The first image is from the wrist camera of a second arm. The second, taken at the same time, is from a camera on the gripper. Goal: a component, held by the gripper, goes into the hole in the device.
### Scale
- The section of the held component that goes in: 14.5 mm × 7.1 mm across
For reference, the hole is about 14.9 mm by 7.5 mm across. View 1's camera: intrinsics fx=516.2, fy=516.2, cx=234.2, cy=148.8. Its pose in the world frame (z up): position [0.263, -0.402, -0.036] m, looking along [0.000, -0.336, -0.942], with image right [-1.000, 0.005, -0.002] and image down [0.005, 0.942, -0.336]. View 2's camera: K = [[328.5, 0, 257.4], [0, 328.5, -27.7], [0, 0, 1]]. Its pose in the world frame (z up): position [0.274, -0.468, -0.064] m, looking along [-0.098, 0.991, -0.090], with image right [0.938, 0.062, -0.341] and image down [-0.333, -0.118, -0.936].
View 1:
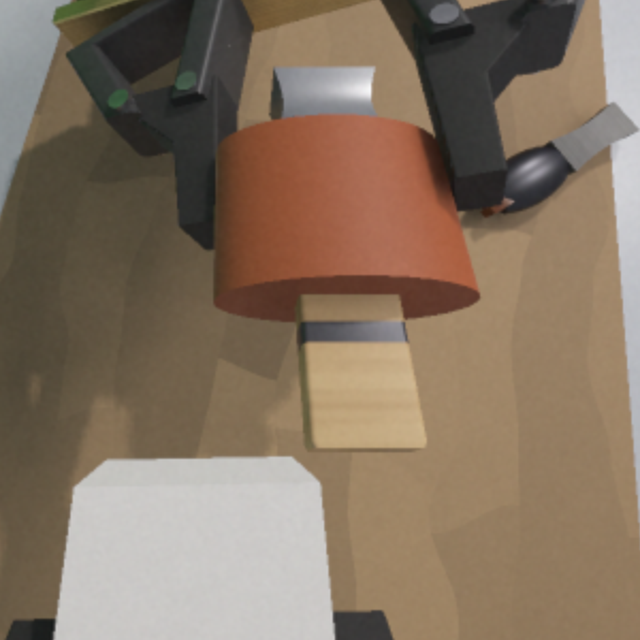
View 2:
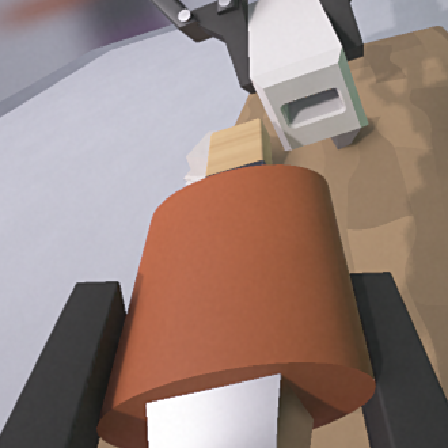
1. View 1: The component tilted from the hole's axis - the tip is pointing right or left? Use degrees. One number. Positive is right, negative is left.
-0.8

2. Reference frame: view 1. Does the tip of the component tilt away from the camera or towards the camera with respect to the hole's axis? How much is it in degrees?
0.1° towards

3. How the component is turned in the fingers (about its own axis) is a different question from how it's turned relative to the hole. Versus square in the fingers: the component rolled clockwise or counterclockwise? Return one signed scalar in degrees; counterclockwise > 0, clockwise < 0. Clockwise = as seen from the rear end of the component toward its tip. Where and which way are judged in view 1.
20.5
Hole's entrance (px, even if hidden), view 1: (203,464)
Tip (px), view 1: (364,450)
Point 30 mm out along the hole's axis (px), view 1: (206,243)
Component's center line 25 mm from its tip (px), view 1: (340,263)
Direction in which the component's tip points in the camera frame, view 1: [0.00, 0.82, -0.57]
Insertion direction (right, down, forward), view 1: [0.02, 0.82, -0.57]
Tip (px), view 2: (240,134)
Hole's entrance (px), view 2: (313,108)
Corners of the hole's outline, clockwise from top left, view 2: (281,106), (336,88), (344,110), (291,127)
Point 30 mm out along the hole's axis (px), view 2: (347,233)
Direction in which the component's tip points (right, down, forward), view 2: [-0.03, -0.35, 0.93]
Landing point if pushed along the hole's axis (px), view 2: (240,130)
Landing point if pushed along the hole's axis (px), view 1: (365,461)
